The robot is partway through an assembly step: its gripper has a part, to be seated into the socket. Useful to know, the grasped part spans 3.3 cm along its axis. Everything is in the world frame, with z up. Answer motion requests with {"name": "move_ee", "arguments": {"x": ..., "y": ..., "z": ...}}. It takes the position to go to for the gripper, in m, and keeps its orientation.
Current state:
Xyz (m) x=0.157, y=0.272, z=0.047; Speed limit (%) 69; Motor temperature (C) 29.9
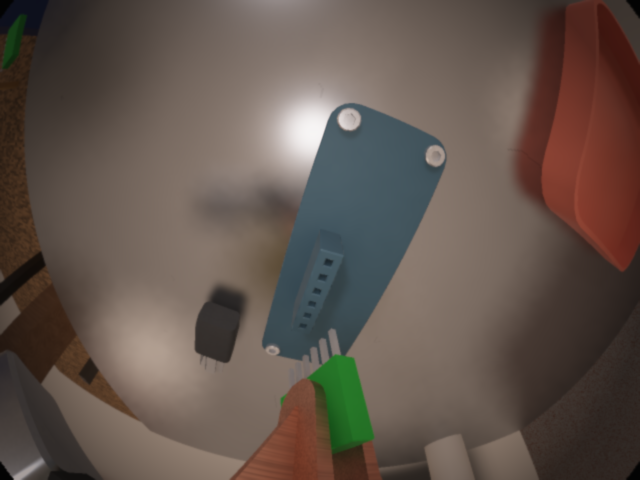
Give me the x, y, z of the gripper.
x=0.157, y=0.272, z=0.047
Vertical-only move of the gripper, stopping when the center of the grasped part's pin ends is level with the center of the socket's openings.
{"name": "move_ee", "arguments": {"x": 0.157, "y": 0.272, "z": 0.040}}
